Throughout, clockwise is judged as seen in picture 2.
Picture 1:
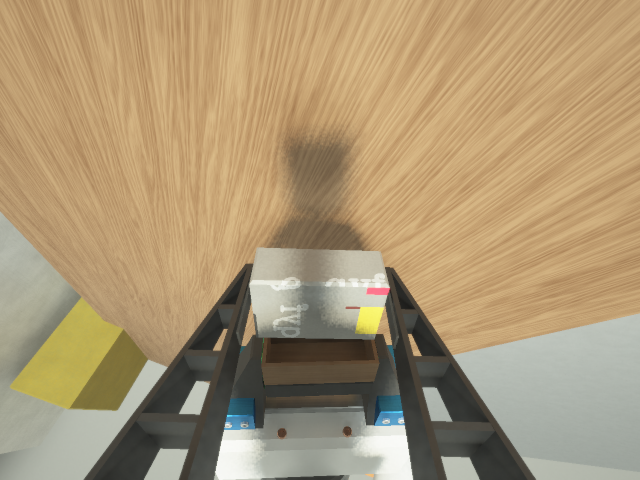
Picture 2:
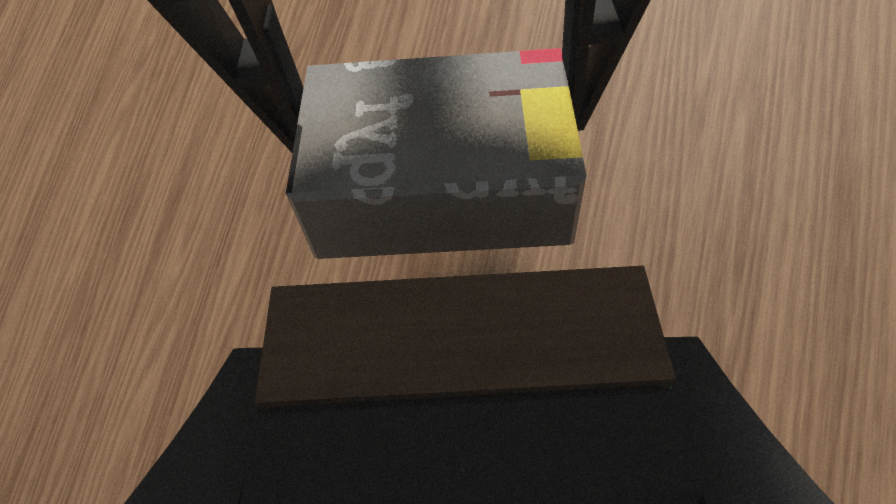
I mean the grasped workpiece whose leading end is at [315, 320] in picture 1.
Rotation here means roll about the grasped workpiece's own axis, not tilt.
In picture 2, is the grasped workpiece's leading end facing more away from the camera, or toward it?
toward
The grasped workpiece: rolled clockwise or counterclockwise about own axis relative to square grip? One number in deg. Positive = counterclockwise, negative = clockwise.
-2.0
